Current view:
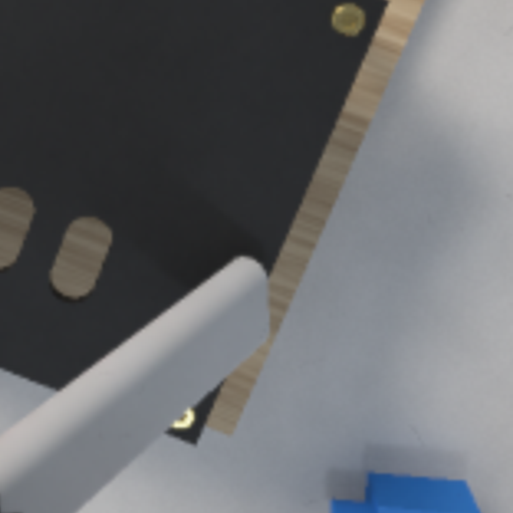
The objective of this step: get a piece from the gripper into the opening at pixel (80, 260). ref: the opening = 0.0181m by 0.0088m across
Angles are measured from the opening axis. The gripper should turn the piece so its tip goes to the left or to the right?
So the tip goes to the left.

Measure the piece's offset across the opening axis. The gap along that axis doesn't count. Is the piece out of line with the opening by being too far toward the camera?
No

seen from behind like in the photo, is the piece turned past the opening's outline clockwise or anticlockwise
anticlockwise

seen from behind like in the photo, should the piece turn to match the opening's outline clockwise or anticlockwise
clockwise

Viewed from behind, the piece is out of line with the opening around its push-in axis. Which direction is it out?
Counterclockwise

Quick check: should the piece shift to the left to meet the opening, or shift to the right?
It should shift to the left.

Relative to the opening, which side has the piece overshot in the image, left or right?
Right

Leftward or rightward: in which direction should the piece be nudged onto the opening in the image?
Leftward

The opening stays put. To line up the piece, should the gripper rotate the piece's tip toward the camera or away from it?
Rotate the tip 3° away from the camera.

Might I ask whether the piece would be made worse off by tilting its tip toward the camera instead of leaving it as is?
Yes
